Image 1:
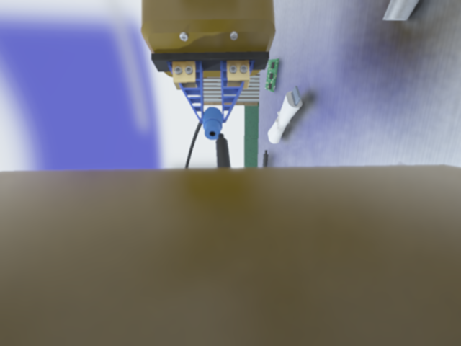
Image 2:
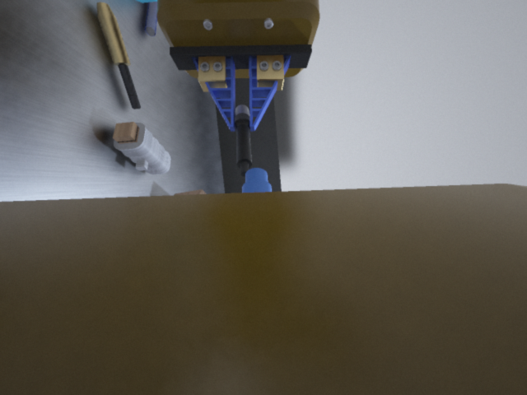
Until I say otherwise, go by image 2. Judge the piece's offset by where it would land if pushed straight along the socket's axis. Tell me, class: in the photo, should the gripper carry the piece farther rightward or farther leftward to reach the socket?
It should carry it farther rightward.

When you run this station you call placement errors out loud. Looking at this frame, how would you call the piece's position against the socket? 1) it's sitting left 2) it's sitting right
1

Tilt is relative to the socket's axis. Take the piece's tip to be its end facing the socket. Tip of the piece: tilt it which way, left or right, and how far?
2° to the left
